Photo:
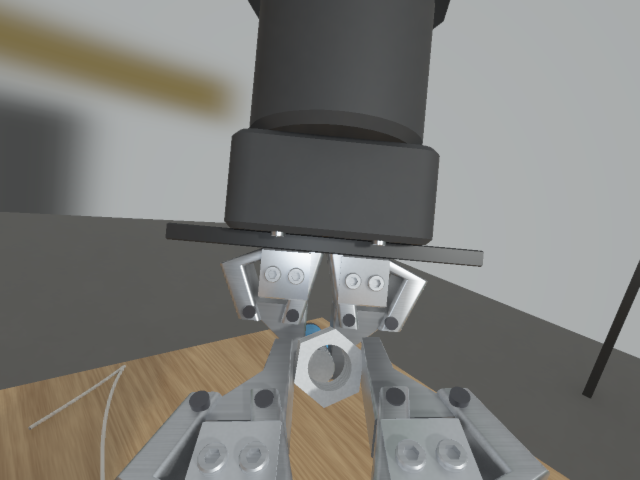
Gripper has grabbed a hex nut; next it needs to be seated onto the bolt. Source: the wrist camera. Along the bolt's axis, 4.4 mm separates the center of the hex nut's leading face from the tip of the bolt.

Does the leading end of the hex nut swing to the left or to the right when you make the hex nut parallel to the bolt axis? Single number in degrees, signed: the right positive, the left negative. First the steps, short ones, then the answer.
Leading end at [324, 361]
10 mm back along its center line: [329, 367]
If it were straight, that would be at [327, 367]
The difference has a component of 2.5 px to the right
At about 3.4 px/mm, that's 2.5 / 3.4 = 0.7 mm
Its rear end leans asin(0.7 / 10) = 4° that way, so its leading end points to the left
Final answer: 4

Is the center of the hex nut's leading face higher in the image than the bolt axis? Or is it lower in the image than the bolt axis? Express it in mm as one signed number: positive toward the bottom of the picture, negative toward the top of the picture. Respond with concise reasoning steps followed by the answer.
Leading end at [324, 361], bolt at [317, 367]
Gap along the axis ≈ 4.4 mm
Pushed straight on, it lands at [323, 358]
Its miss has a component of 9.0 px toward the top of the picture
Scale that way ≈ 3.13 px/mm
Offset = 9.0 / 3.13 = 2.9 mm
Final answer: -2.9

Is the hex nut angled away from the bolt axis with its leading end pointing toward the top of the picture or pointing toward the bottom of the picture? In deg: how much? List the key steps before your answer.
Leading end at [324, 361]
10 mm back along its center line: [329, 367]
If it were straight, that would be at [327, 367]
The difference has a component of 0.2 px toward the top of the picture
At about 3.58 px/mm, that's 0.2 / 3.58 = 0.1 mm
Its rear end leans asin(0.1 / 10) = 1° that way, so its leading end points toward the bottom of the picture
Final answer: Down, 1°

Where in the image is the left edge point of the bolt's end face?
[300, 368]

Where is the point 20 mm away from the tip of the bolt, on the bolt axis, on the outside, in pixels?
[321, 383]

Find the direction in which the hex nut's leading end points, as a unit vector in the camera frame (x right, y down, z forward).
[-0.13, 0.17, 0.98]
